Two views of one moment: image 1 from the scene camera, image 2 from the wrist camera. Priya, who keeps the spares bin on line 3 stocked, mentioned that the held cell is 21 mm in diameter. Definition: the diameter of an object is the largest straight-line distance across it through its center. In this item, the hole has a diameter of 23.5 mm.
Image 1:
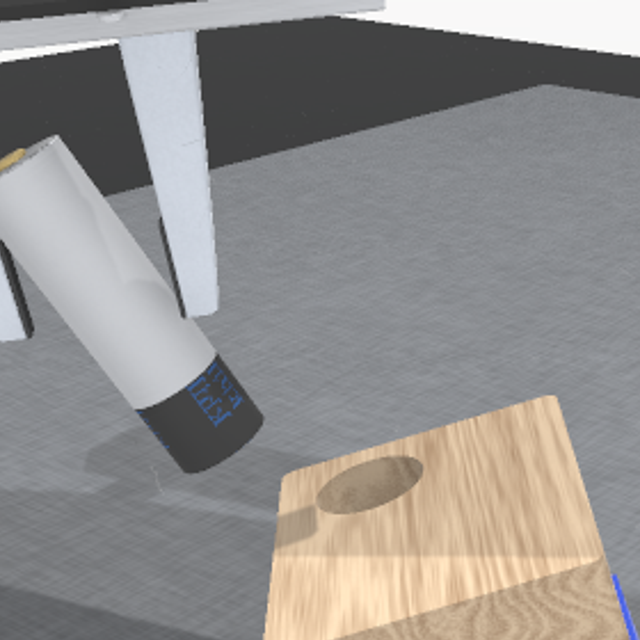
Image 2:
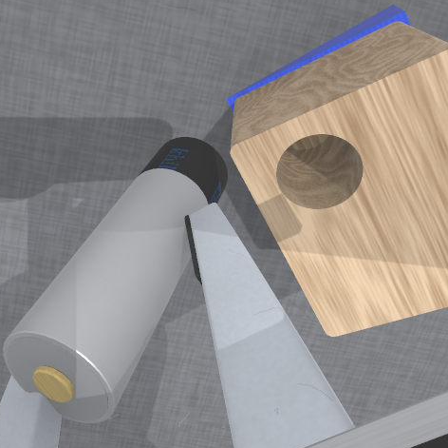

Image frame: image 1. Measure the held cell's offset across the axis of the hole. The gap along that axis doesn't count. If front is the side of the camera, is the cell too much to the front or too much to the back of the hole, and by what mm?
Too much to the back, 25.2 mm.

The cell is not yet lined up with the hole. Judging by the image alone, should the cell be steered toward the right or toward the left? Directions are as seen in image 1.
Toward the right

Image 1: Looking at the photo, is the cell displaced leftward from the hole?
Yes

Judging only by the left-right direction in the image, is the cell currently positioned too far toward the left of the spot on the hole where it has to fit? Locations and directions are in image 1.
Yes

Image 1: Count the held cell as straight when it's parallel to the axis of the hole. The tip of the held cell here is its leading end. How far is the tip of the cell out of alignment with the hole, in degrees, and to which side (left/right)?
13 degrees, right
